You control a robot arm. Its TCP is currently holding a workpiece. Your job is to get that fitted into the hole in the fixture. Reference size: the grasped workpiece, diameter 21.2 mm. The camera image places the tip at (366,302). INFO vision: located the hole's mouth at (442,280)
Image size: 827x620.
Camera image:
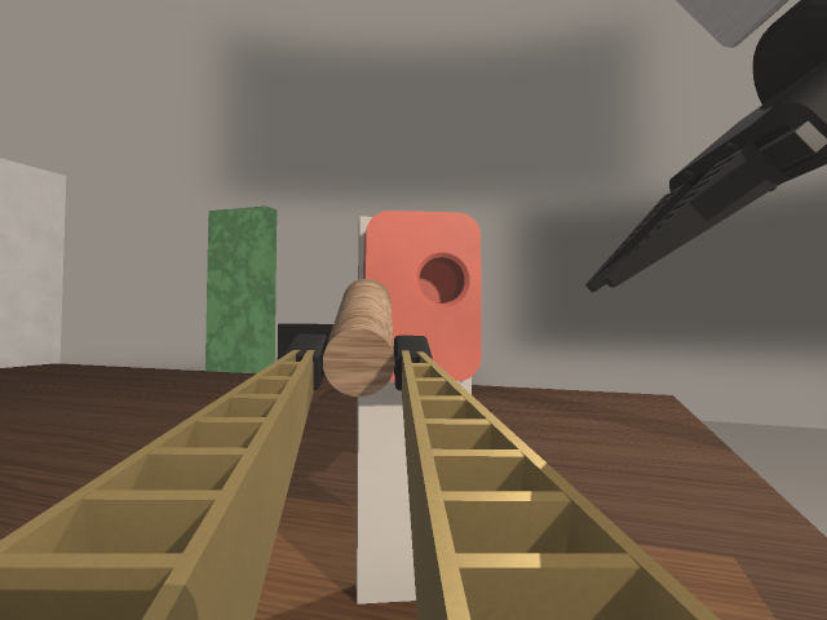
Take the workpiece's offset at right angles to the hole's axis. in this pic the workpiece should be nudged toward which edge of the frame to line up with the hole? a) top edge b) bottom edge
a

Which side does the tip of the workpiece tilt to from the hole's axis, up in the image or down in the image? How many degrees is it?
15° up

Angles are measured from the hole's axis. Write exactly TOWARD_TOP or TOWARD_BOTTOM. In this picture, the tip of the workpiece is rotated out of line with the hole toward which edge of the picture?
TOWARD_TOP

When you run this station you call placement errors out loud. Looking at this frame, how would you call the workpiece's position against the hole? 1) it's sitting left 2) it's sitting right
1

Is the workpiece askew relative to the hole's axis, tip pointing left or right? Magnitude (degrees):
5° right

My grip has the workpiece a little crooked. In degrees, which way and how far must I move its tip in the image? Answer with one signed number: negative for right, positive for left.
5°

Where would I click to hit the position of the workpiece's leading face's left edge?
(342,301)

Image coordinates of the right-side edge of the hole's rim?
(465,280)

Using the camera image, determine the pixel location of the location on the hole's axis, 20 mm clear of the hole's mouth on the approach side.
(452,276)

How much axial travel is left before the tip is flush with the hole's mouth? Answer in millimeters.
Unclear when looking along the axis: probably 0 to 15 mm. A side view would help.

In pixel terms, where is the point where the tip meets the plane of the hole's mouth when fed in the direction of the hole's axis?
(365,302)

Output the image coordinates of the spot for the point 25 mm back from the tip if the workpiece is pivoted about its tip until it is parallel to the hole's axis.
(369,300)
